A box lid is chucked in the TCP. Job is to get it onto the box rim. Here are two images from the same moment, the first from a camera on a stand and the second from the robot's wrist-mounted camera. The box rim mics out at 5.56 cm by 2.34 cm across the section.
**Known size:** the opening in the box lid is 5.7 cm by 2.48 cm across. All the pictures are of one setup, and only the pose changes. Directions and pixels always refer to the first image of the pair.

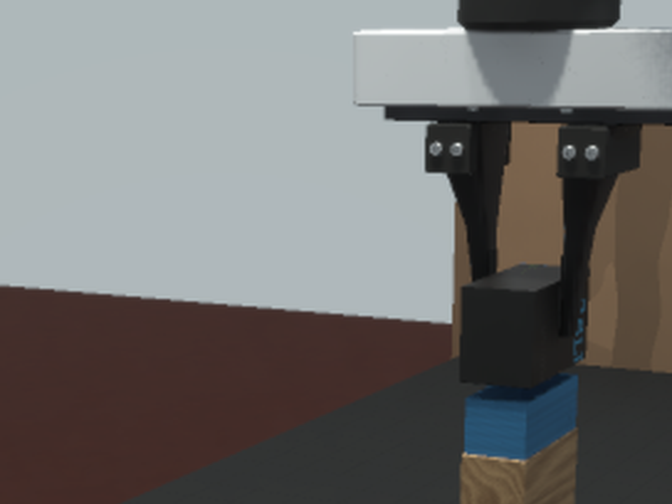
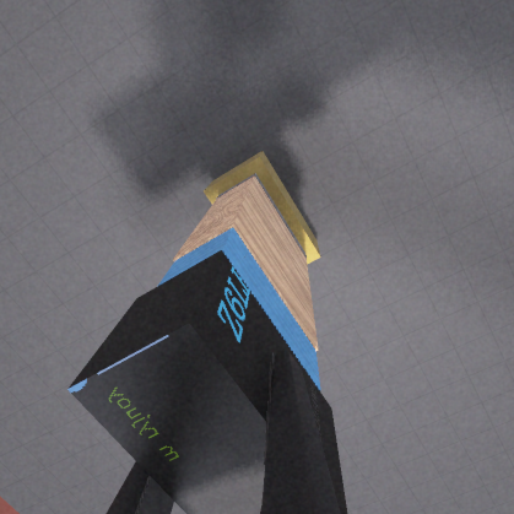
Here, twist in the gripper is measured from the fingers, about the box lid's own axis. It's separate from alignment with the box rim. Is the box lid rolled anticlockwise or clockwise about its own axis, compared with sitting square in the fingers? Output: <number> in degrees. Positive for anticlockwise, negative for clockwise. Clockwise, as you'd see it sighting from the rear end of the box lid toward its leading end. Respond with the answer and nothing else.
0
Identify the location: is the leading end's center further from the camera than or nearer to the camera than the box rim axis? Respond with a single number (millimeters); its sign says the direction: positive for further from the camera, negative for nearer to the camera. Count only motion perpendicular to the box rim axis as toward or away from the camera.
0.0
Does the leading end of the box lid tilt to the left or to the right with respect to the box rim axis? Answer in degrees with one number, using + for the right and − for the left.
0
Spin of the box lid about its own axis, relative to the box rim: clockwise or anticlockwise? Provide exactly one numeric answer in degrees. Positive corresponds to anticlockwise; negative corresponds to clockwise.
0

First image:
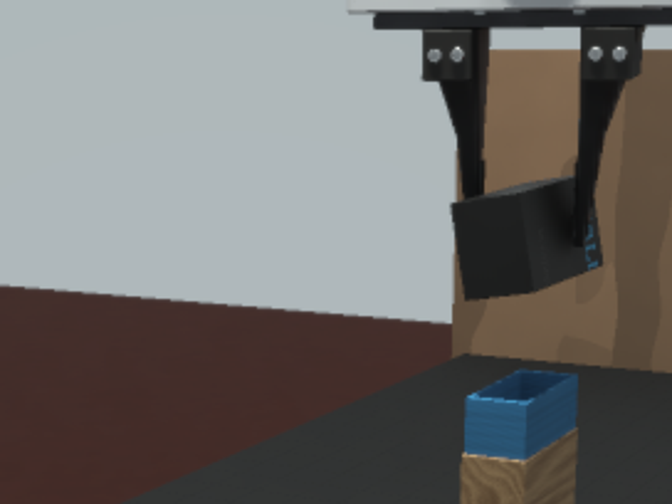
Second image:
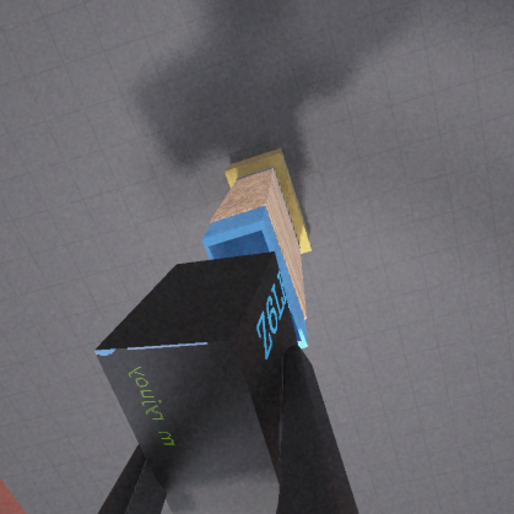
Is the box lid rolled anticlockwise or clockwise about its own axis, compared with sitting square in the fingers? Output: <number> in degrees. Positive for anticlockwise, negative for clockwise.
-19
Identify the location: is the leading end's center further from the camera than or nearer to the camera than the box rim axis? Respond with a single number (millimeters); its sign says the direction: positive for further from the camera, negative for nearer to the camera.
+1.4
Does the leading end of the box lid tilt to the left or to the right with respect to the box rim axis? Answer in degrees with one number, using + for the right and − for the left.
+10
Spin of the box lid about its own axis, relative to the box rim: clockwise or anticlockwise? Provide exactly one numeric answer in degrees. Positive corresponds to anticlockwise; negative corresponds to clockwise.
-5
